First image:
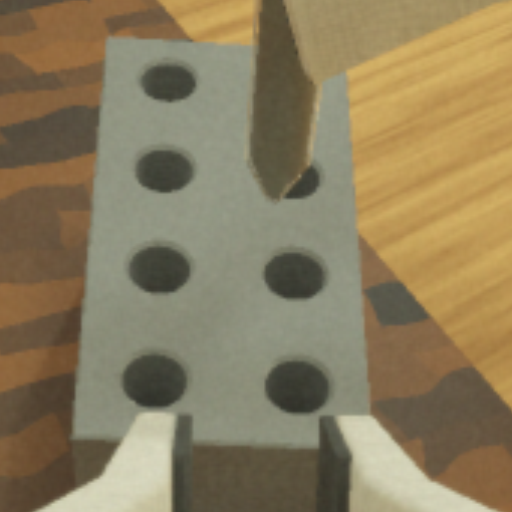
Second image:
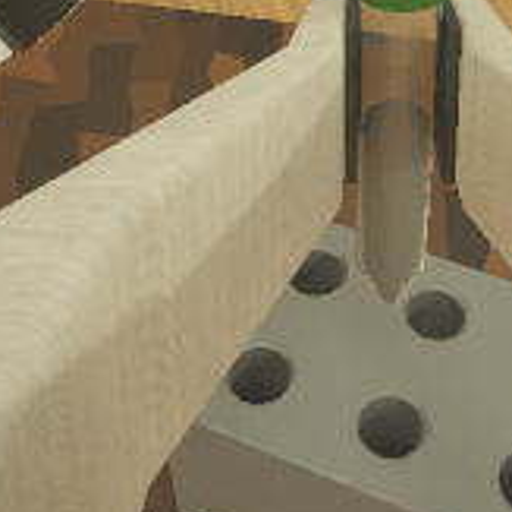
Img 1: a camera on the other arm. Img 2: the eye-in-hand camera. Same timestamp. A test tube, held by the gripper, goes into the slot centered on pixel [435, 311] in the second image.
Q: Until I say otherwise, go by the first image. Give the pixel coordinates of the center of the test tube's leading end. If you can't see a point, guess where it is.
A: (273, 197)
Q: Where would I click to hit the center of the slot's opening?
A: (159, 266)
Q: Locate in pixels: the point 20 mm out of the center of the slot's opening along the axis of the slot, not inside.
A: (161, 200)
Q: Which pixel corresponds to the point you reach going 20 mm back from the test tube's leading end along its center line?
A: (281, 120)
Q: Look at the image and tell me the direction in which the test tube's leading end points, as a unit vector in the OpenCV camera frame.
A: [-0.02, 0.43, 0.90]
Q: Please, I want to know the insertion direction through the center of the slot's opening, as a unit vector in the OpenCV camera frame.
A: [-0.06, 0.47, 0.88]
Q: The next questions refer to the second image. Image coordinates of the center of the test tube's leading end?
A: (389, 301)
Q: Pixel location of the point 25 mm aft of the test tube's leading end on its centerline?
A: (392, 206)
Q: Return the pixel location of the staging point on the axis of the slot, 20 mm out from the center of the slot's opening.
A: (444, 254)
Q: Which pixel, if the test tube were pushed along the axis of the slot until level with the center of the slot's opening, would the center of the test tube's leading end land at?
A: (380, 383)
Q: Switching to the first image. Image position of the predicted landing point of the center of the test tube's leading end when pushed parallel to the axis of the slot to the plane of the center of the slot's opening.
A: (259, 289)
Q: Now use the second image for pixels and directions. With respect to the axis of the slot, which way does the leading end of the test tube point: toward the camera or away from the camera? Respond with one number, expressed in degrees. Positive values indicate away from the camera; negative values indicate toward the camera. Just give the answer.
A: -3
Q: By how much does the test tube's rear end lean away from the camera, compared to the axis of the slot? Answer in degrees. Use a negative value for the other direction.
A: 3
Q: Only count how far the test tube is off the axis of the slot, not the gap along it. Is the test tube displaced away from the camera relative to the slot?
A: No
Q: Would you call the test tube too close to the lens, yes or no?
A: Yes
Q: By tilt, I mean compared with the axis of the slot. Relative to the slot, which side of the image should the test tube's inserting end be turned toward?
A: Left
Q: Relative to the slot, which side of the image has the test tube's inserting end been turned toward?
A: Right
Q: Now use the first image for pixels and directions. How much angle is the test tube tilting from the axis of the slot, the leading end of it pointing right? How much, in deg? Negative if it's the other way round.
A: 2
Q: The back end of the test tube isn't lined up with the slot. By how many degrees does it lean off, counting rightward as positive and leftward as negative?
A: -2°
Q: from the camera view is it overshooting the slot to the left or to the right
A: to the right
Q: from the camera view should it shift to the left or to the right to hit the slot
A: to the left
